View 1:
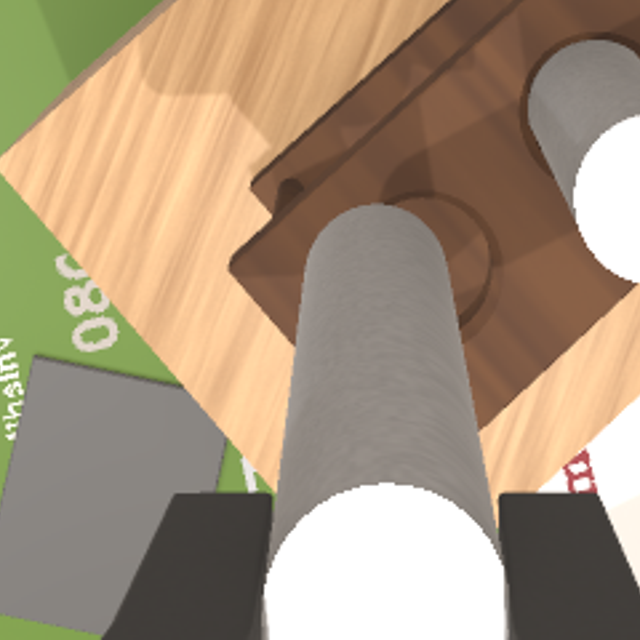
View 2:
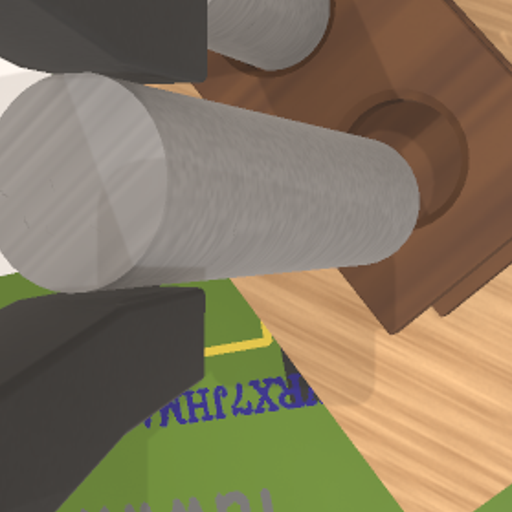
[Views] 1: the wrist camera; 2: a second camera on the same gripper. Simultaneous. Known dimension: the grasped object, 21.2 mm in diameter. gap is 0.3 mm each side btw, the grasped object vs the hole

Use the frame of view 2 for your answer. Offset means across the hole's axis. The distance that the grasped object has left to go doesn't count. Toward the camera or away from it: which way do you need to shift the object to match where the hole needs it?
Toward
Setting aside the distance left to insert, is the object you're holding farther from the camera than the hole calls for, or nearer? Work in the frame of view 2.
Farther
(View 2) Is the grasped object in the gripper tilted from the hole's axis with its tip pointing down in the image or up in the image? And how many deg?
0 deg
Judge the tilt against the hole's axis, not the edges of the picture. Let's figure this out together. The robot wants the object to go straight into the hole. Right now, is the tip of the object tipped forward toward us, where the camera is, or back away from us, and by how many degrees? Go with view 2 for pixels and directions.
Forward toward us, 2 degrees.
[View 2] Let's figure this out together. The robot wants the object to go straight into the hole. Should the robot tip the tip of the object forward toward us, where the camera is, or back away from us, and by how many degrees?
Back away from us, 2 degrees.
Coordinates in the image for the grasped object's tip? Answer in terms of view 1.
(376, 278)
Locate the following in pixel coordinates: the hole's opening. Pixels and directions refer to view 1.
(423, 272)
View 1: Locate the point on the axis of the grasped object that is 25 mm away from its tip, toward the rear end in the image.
(378, 345)
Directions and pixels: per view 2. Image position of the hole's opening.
(396, 160)
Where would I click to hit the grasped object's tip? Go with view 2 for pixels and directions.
(356, 201)
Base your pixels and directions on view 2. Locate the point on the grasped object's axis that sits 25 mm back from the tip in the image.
(299, 197)
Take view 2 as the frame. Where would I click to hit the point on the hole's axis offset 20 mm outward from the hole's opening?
(363, 152)
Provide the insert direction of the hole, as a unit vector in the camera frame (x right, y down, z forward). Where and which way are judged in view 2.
[0.41, 0.03, 0.91]
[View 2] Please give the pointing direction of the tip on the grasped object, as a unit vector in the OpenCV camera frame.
[0.44, 0.03, 0.90]
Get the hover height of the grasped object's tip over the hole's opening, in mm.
11.5
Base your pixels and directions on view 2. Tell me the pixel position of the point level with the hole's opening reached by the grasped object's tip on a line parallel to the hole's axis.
(376, 202)
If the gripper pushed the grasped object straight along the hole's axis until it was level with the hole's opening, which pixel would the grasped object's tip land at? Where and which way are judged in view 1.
(375, 250)
